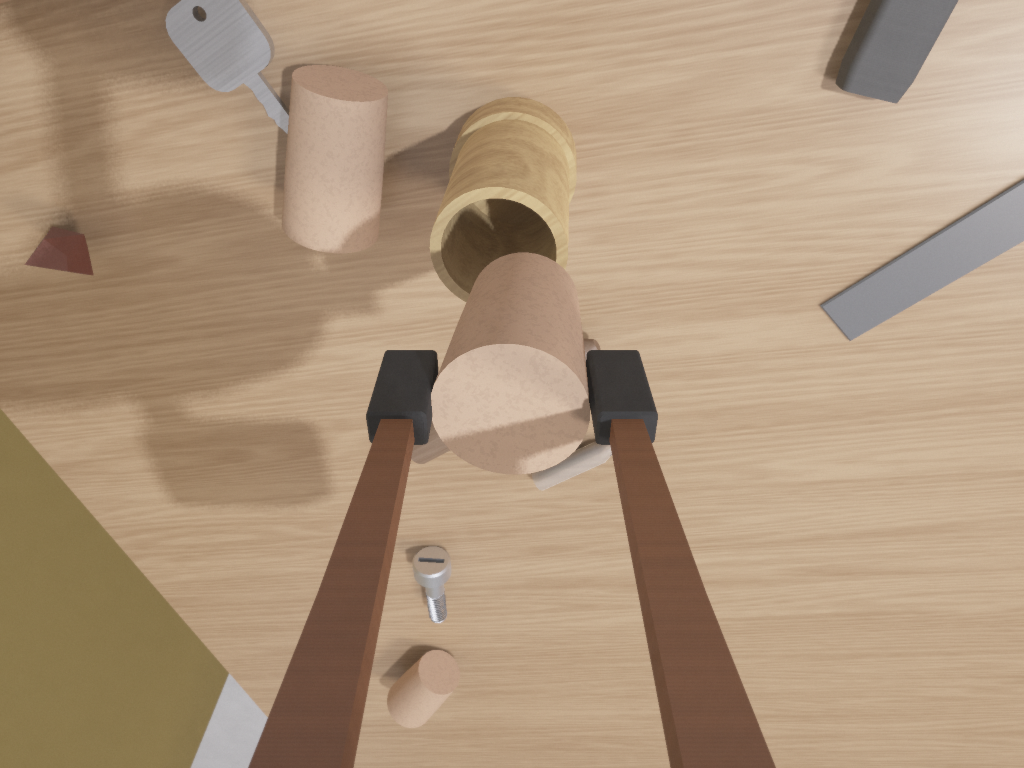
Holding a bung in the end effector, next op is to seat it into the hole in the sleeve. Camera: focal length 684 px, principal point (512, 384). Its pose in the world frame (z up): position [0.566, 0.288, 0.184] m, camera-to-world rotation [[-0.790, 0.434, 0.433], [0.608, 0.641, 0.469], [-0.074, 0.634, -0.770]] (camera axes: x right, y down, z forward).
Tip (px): (524, 302)
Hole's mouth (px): (498, 253)
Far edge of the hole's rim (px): (492, 301)
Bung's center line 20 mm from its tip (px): (518, 344)
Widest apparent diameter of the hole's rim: 116 px
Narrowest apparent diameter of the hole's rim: 103 px
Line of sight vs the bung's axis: 27°
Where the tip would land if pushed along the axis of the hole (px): (527, 280)
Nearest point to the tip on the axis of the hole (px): (494, 274)
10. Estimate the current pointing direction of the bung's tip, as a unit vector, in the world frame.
[0.06, 0.08, -0.99]
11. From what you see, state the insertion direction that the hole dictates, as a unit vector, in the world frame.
[0.00, 0.00, -1.00]
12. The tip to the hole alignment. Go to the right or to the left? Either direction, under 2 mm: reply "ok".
Left
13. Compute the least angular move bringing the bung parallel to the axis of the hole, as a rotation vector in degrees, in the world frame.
[-5, 3, 0]
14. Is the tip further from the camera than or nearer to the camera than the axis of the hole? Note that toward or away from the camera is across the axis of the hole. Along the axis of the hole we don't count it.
Further
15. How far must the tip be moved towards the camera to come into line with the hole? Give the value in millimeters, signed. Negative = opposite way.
6.6
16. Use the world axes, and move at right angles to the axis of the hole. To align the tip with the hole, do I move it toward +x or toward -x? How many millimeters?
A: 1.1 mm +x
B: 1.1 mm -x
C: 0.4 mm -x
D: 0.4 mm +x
A
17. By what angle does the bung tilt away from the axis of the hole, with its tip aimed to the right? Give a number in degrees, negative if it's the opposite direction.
1
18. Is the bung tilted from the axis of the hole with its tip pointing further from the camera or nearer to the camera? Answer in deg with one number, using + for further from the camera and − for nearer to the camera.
6
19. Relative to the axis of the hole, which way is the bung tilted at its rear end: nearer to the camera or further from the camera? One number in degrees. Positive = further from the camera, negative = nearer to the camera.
-6
